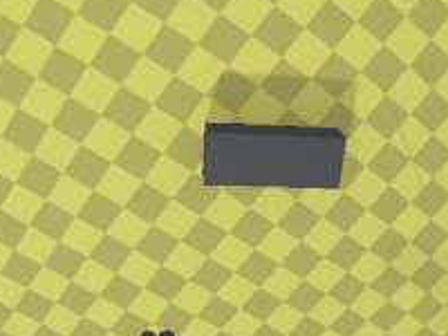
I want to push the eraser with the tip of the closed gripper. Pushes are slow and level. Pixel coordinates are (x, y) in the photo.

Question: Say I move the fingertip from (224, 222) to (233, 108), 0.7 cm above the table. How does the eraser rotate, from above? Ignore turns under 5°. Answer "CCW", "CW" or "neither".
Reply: CW
